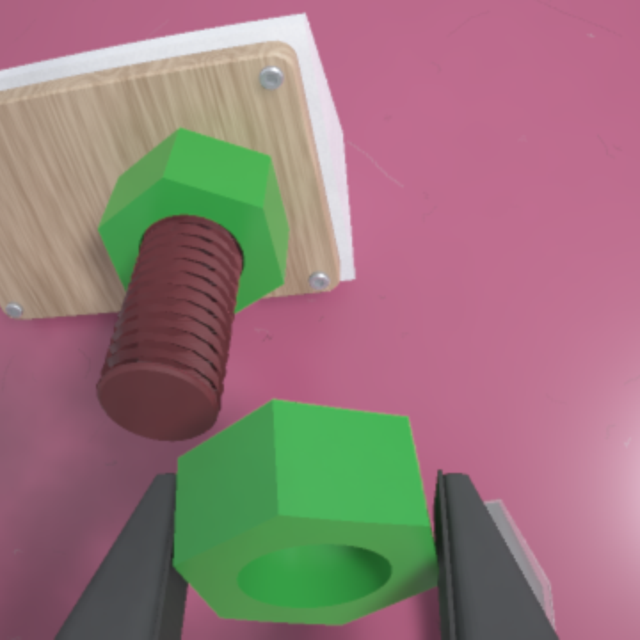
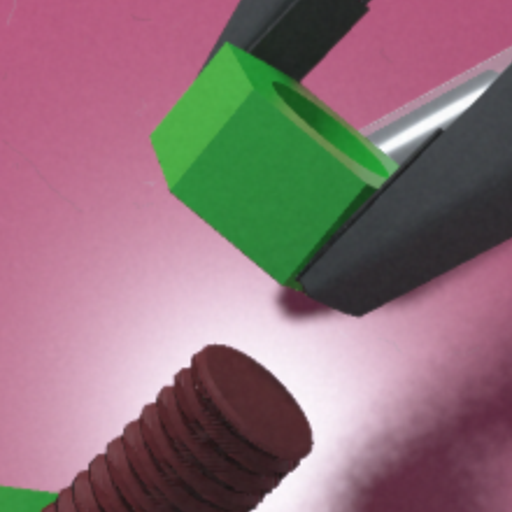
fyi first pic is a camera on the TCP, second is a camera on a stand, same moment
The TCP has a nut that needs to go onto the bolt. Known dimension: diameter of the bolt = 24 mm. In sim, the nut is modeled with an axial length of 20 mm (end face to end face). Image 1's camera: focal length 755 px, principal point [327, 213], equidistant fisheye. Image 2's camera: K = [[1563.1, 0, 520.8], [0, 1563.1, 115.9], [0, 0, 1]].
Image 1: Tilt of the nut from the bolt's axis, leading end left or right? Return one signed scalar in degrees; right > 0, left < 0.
-6

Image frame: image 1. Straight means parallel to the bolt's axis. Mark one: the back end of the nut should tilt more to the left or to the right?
left

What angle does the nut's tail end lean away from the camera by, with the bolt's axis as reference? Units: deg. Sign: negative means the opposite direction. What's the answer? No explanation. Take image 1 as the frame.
-1
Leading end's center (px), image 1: [306, 473]
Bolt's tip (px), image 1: [156, 407]
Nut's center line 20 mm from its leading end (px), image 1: [314, 576]
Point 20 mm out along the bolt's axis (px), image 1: [137, 499]
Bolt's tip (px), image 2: [260, 396]
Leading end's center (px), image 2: [252, 224]
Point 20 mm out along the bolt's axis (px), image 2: [349, 306]
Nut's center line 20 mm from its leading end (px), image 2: [329, 131]
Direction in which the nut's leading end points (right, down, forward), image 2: [-0.64, 0.77, 0.06]
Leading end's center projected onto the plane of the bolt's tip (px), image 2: [201, 277]
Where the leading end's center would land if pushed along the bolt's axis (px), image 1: [308, 416]
